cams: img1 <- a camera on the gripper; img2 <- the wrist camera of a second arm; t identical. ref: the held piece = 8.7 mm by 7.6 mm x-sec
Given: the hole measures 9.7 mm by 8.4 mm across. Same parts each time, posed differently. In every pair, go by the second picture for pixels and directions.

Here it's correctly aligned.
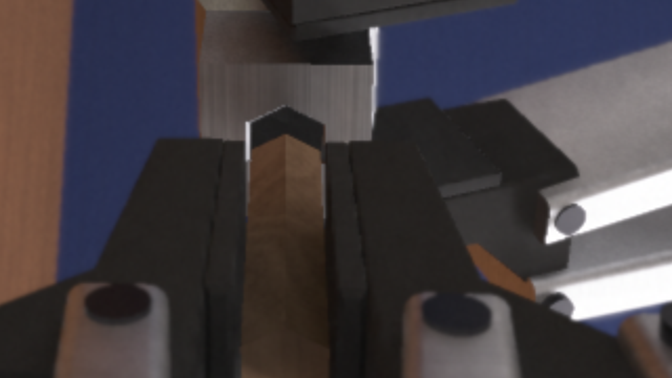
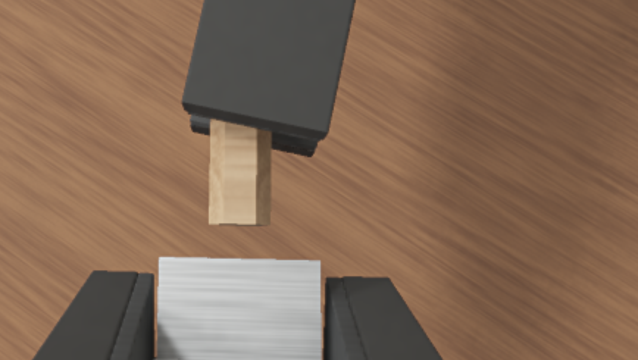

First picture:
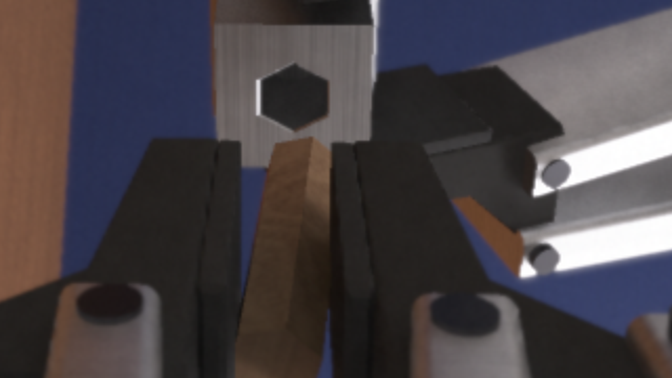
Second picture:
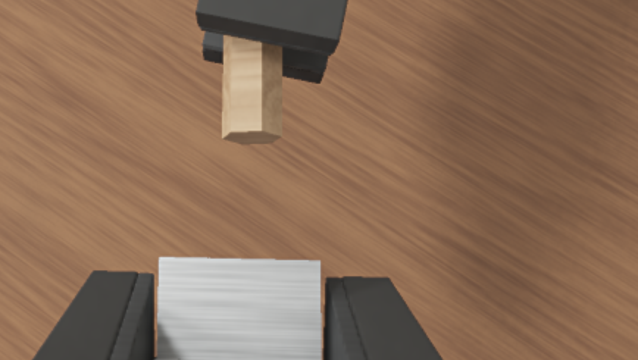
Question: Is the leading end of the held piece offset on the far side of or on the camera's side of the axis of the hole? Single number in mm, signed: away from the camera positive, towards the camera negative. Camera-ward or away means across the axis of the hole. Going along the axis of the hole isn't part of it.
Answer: -1.1
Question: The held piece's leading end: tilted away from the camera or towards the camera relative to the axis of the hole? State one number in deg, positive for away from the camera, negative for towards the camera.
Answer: -6
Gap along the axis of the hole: 17.0 mm

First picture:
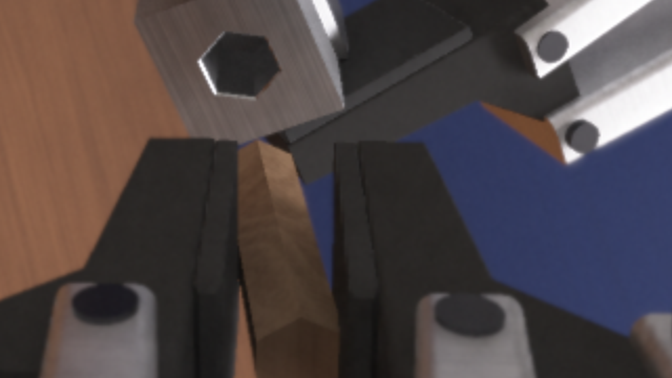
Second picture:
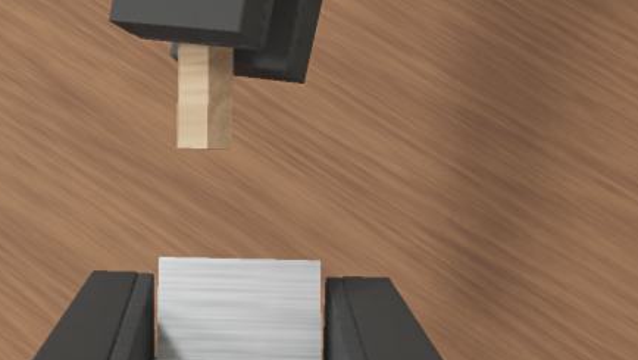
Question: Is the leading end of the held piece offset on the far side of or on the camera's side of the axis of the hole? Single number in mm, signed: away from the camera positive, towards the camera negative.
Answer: 0.2
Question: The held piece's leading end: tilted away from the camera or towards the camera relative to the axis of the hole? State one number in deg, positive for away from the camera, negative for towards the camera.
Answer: 7
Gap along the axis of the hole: 15.6 mm
